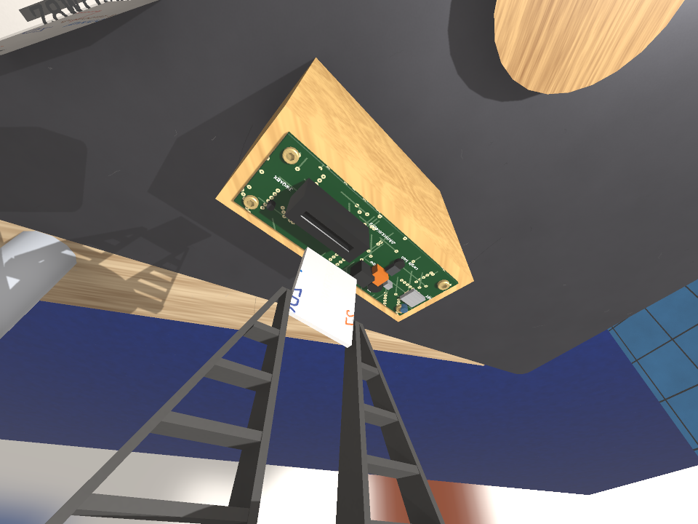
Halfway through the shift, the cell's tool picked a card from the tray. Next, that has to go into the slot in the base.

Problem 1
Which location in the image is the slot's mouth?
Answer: (328,232)

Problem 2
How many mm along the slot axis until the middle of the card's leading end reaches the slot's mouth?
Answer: 9 mm

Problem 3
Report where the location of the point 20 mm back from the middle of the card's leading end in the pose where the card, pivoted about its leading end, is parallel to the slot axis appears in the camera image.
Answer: (327,305)

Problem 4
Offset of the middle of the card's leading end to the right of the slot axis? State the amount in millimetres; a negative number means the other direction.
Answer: 3

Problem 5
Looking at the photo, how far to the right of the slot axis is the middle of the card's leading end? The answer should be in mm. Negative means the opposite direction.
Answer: 3

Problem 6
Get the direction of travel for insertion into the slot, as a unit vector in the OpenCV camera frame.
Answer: [0.03, -0.68, 0.74]

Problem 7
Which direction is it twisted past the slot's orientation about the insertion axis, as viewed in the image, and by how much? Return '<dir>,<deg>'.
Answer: counterclockwise,5

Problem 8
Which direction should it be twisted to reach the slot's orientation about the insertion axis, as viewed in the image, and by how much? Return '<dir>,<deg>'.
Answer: clockwise,5

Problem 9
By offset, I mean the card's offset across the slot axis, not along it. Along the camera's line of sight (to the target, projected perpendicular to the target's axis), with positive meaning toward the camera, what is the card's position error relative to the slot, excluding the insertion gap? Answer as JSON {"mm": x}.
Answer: {"mm": -9}

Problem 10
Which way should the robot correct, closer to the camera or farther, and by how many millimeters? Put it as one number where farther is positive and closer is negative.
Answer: -9 mm

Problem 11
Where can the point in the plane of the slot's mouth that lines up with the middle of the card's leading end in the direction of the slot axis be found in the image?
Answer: (333,250)

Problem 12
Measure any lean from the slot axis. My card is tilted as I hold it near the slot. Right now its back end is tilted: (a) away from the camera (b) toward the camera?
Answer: b

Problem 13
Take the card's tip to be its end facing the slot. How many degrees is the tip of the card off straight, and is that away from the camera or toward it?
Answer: 4°, away from the camera

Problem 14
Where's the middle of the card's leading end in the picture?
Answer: (331,265)
